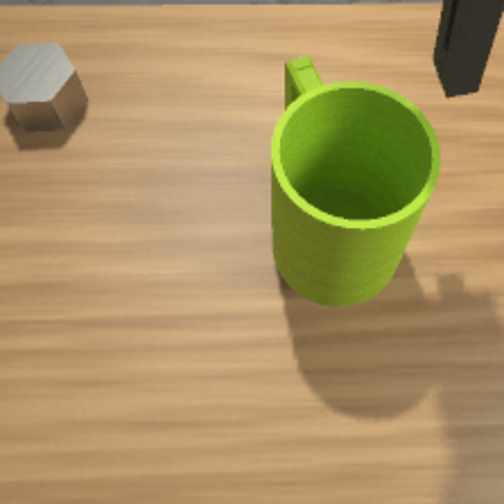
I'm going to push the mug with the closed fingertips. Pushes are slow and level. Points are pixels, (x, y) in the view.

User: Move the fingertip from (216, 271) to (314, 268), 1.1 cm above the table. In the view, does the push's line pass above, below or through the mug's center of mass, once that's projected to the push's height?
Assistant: Below it

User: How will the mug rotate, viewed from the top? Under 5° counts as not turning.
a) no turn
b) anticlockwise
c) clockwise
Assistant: b
